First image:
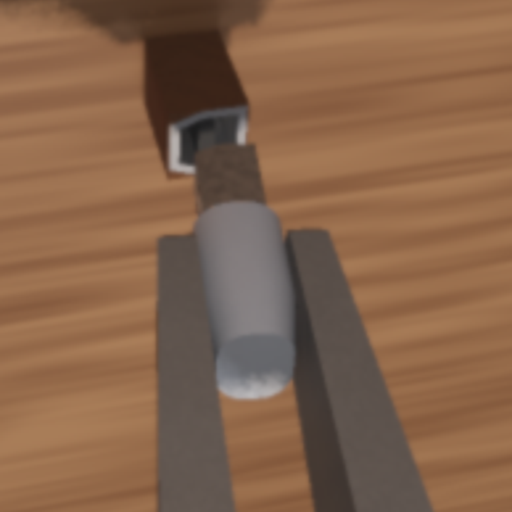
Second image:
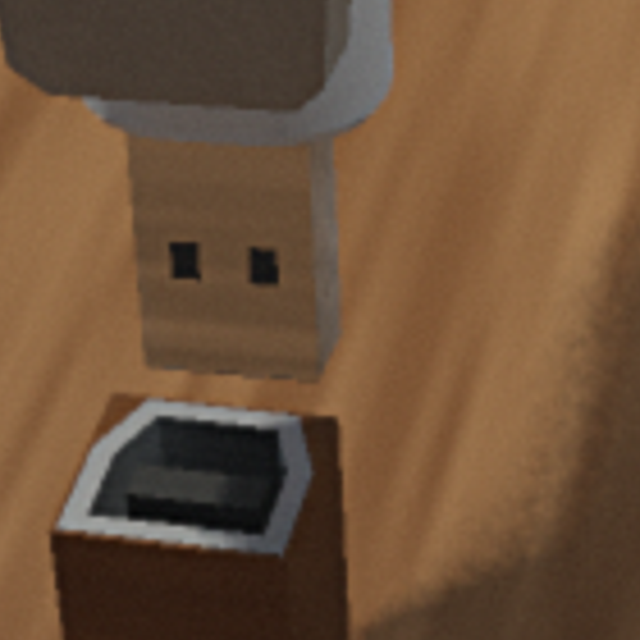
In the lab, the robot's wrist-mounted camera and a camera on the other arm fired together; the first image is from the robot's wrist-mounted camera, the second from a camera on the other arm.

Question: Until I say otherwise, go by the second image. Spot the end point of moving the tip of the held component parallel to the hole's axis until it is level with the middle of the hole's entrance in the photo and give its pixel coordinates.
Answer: (262, 478)

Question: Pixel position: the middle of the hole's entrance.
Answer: (196, 473)

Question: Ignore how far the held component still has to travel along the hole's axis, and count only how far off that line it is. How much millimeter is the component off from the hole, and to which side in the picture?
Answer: 3.0 mm to the right

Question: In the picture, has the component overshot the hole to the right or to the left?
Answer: It has overshot to the right.

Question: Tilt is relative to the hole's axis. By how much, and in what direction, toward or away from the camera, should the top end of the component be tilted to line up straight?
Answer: 8° toward the camera

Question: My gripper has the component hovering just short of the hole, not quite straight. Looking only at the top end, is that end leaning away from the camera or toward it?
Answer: Away from the camera.

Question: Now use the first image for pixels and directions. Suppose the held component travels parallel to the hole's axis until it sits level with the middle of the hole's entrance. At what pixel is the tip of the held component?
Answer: (207, 124)

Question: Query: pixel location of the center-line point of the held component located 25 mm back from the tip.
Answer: (249, 329)

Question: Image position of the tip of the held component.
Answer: (223, 166)

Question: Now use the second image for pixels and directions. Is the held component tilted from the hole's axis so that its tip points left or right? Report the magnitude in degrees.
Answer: Left, 1°

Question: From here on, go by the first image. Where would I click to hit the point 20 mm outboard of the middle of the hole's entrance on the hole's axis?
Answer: (248, 253)

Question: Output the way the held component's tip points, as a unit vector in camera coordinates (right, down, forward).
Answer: [-0.07, -0.60, 0.80]

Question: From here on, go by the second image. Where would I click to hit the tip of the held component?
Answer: (252, 338)

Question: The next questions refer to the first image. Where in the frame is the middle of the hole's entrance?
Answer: (208, 142)

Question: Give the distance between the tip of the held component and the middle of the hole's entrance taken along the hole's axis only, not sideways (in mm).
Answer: 8.3 mm

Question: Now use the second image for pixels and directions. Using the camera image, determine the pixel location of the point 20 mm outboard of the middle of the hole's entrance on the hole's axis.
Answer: (164, 114)
